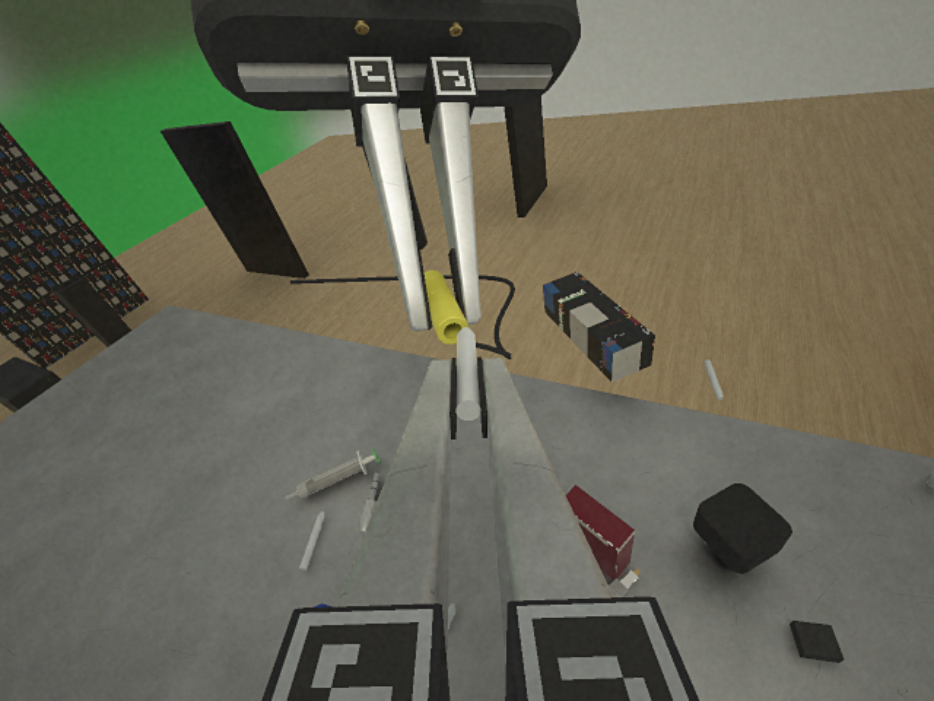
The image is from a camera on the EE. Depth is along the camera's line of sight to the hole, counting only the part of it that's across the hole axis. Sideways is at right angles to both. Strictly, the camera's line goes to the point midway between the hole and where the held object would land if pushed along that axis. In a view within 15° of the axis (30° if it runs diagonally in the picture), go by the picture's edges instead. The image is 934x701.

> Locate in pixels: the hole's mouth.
[453, 331]
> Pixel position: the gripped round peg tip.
[465, 332]
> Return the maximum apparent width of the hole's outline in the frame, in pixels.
19 px
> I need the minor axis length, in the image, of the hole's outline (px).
15 px
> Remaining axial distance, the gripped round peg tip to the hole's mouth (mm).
2 mm
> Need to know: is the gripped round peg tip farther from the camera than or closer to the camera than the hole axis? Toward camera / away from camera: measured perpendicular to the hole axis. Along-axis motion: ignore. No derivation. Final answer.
Farther
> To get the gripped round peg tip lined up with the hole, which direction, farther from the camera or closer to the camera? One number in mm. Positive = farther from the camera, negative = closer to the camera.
-2
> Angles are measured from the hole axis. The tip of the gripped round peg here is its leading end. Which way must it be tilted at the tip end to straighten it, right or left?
left
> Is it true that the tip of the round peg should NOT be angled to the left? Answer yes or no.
no
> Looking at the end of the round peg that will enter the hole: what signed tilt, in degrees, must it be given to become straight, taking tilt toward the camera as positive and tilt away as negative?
15°
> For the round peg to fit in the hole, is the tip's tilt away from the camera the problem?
Yes
